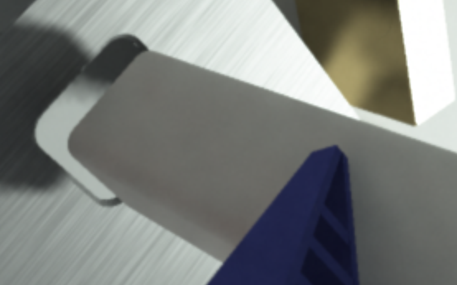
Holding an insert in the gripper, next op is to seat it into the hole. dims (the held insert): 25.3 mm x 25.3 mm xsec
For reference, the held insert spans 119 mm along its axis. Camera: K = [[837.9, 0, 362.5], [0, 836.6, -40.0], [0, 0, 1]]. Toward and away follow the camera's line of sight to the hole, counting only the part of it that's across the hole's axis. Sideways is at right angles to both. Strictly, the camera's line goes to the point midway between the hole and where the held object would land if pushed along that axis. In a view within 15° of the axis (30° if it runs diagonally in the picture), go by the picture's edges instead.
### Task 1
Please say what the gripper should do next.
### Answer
It's lined up and straight, so slide it straight in.
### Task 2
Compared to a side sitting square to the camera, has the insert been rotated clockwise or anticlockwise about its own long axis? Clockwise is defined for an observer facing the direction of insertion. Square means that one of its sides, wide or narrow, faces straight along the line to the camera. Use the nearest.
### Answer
Clockwise
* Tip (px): (144, 130)
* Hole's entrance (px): (118, 120)
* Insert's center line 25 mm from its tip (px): (218, 164)
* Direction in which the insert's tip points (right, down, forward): [-0.72, -0.11, 0.69]
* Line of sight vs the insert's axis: 36°
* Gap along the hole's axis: 0.0091 m
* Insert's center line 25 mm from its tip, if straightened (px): (218, 165)
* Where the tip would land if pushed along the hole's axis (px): (121, 119)
